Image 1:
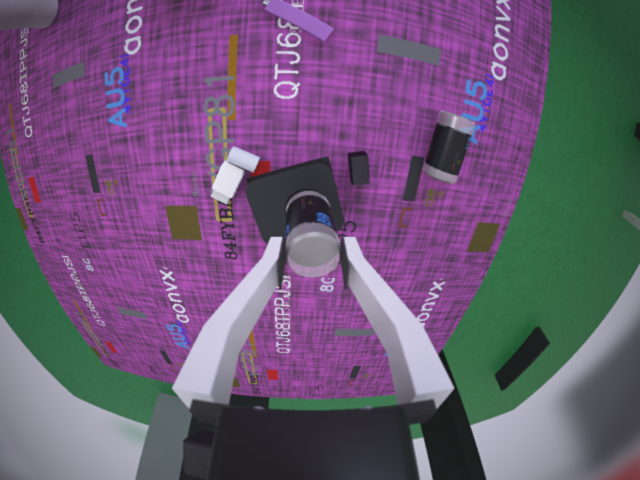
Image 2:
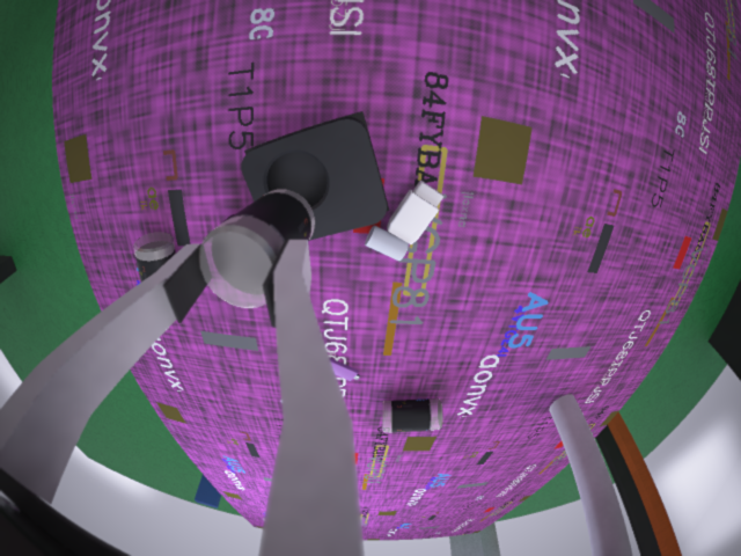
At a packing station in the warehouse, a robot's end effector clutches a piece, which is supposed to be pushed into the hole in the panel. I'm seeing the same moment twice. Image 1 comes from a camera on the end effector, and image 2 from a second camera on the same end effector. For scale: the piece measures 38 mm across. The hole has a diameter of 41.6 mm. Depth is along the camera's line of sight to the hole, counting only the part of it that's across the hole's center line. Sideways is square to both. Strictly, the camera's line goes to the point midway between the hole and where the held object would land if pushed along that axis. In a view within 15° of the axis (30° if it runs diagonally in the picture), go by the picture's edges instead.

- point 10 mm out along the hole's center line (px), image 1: (306, 214)
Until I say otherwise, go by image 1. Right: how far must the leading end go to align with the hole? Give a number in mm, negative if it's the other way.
-1.1
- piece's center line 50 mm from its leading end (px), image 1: (312, 243)
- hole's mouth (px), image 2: (295, 182)
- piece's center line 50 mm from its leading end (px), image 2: (251, 254)
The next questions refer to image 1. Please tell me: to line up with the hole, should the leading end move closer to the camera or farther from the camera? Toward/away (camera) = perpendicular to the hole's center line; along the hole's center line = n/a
farther
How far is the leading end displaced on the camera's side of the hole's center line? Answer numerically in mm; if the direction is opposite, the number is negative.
13.0
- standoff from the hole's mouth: 31.7 mm
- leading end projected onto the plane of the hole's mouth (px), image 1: (308, 198)
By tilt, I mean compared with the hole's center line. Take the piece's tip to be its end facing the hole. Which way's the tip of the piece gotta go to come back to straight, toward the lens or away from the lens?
Away
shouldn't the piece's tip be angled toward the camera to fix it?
no
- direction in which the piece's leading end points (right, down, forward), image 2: [0.07, -0.47, 0.88]
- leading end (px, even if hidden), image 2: (284, 219)
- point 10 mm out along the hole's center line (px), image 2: (292, 187)
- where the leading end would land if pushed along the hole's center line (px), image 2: (294, 200)
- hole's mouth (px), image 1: (307, 210)
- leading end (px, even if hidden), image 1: (308, 210)
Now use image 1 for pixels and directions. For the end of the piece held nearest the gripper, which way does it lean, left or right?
right
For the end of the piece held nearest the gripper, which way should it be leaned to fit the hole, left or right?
left
